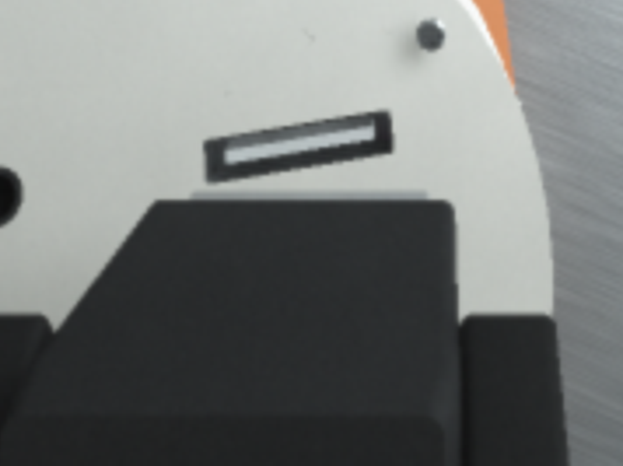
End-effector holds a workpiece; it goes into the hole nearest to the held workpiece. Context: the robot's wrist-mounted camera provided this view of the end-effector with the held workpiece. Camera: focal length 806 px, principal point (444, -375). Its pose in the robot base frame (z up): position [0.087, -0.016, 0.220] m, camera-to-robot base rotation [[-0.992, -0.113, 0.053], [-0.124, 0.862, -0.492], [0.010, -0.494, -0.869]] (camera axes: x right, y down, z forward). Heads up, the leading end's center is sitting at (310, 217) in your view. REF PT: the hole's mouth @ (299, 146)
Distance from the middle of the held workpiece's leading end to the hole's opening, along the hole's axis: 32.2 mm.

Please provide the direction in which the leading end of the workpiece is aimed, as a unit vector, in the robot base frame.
[0.03, -0.28, -0.96]
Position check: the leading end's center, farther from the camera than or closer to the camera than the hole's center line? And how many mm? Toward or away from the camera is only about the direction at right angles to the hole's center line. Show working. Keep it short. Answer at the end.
Leading end at (310, 217), hole at (299, 146)
Gap along the axis ≈ 32.2 mm
Pushed straight in, it lands at (331, 132)
Its miss has a component of 23.3 px closer to the camera
Scale that way ≈ 6.67 px/mm
Offset = 23.3 / 6.67 = 3.5 mm
Answer: 3.5 mm closer
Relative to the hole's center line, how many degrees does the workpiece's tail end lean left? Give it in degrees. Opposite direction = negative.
2
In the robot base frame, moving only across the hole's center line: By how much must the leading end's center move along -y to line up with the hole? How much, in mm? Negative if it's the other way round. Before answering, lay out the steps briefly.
Move right ≈ -4.6 mm, along [-0.98, 0.15, -0.11]
Move farther from the camera ≈ 3.5 mm, along [0.17, 0.96, -0.23]
y: -4.6 × 0.15 + 3.5 × 0.96 = 2.7 mm
Answer: -2.7
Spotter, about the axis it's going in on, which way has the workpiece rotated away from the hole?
Clockwise
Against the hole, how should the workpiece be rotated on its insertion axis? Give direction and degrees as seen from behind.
Anticlockwise 8°
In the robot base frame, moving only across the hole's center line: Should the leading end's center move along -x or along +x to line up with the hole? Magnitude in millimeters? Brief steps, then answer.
Move right ≈ -4.6 mm, along [-0.98, 0.15, -0.11]
Move farther from the camera ≈ 3.5 mm, along [0.17, 0.96, -0.23]
x: -4.6 × -0.98 + 3.5 × 0.17 = 5.1 mm
Answer: 5.1 mm +x
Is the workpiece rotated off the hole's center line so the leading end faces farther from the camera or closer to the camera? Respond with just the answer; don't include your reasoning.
Closer
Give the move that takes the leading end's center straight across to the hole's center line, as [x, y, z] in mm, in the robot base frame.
[5.1, 2.7, -0.3]
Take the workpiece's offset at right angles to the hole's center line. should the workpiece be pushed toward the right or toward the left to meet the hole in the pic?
toward the left
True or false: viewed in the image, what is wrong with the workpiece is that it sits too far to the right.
True
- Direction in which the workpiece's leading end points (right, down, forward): [0.00, 0.23, 0.97]
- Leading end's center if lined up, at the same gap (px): (267, 236)
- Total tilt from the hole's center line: 3°
